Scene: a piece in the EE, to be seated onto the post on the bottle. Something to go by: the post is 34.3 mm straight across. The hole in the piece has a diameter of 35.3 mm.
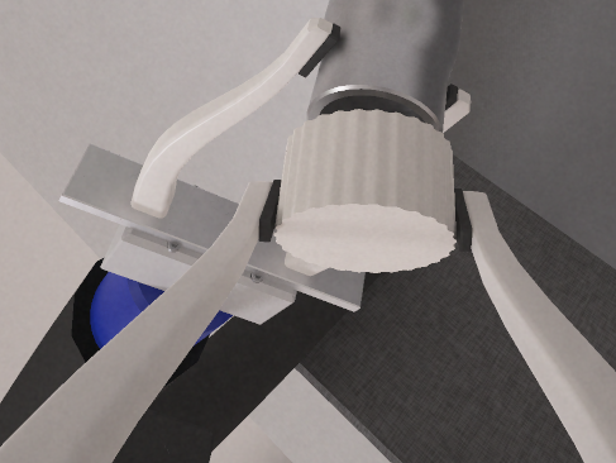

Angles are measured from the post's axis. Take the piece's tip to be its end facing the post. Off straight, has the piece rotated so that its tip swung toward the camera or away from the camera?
Toward the camera

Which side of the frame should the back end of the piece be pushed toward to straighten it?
Left

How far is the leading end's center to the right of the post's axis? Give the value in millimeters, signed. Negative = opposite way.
0.1

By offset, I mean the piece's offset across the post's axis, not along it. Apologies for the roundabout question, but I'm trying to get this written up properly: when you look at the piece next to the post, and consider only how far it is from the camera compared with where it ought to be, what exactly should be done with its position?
Move it farther from the camera

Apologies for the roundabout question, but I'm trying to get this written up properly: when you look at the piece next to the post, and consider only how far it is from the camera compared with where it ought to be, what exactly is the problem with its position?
It's too close to the camera

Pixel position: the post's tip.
(373, 130)

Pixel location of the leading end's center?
(369, 153)

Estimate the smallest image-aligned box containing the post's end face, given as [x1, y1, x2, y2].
[308, 89, 439, 166]

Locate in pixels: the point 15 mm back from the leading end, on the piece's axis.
(366, 214)

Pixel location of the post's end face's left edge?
(308, 118)

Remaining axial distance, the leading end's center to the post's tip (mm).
8.9 mm

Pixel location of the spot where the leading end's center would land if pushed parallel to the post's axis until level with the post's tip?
(375, 122)

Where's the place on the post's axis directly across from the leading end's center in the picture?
(367, 161)

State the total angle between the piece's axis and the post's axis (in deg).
8
